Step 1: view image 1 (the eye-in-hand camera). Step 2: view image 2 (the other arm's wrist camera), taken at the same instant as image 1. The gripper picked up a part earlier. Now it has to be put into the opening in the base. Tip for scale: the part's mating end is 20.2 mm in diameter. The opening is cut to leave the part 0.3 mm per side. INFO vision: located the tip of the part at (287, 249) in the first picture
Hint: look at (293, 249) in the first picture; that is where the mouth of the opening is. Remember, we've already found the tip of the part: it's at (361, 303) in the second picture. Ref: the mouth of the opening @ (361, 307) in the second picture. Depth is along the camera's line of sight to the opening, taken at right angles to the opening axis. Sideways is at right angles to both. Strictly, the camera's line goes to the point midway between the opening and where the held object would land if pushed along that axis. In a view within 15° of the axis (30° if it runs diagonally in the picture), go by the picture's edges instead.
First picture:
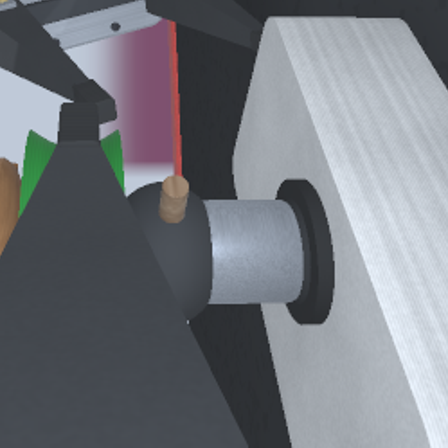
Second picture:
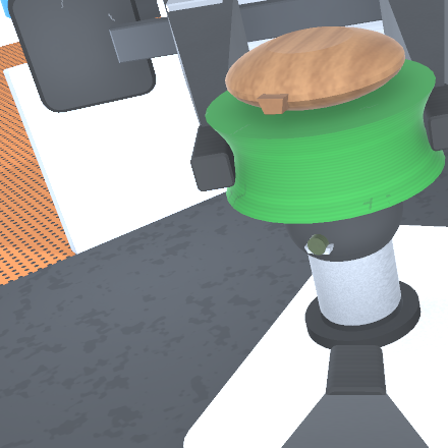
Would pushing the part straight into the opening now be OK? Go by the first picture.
Yes. It's lined up and straight, so slide it straight in.
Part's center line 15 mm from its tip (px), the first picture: (216, 250)
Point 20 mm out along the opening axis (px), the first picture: (198, 251)
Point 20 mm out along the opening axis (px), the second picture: (348, 236)
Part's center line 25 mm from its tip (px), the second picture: (343, 213)
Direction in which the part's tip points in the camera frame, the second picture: [0.13, 0.84, 0.52]
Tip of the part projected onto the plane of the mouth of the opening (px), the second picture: (361, 307)
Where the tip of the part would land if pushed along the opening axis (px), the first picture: (293, 249)
